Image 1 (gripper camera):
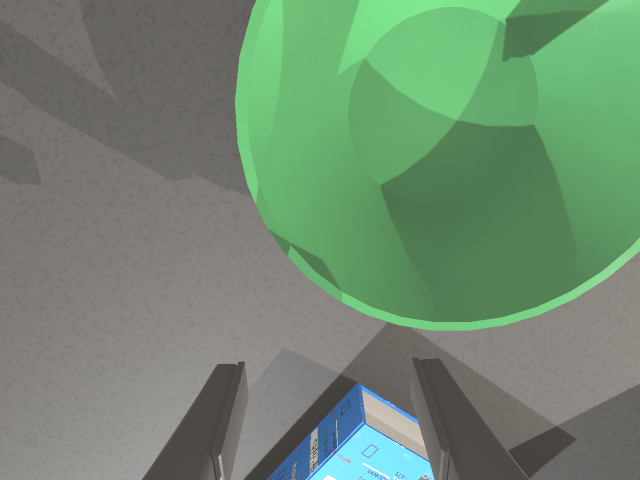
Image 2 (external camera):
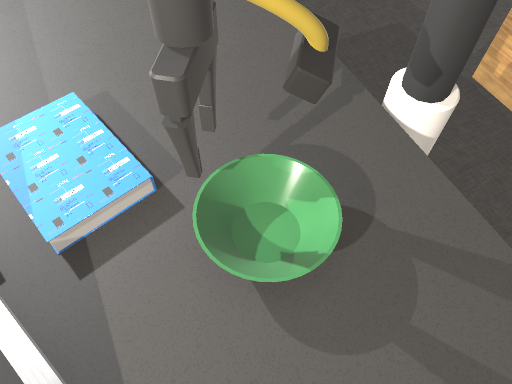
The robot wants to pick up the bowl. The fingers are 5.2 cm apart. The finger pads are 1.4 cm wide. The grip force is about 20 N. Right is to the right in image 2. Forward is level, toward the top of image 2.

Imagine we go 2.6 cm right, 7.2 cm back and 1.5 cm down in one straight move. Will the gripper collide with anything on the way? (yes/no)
no
